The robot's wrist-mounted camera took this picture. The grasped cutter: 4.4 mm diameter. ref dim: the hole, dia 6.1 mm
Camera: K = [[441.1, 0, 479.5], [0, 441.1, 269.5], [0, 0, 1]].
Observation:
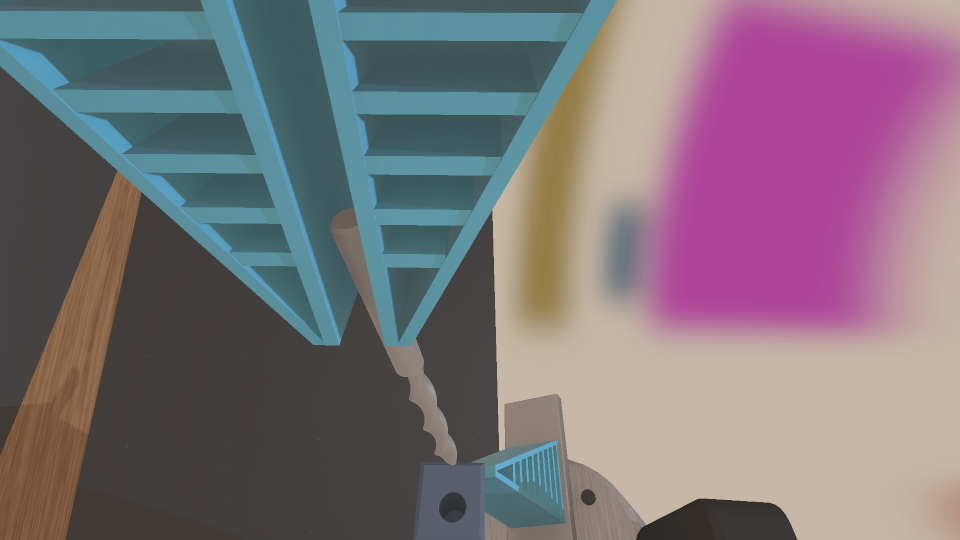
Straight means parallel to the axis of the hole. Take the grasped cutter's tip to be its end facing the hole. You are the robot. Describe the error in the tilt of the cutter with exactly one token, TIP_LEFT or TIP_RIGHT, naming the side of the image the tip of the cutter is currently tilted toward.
TIP_RIGHT

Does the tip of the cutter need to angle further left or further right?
Further left

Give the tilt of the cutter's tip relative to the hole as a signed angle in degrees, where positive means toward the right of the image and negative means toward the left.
+6°

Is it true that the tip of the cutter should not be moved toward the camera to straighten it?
Yes

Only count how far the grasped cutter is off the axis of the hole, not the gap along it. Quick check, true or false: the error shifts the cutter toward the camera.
False
